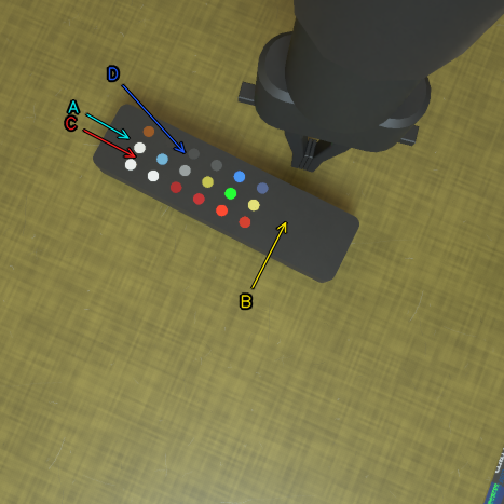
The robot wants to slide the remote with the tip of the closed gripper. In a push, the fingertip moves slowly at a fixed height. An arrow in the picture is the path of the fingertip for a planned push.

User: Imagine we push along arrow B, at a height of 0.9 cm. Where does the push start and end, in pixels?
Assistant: From (252, 287) to (285, 223)

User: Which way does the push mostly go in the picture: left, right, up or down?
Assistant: up

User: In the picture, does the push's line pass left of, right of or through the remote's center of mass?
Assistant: Right of it

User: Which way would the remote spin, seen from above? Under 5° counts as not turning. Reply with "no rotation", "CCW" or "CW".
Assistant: CCW
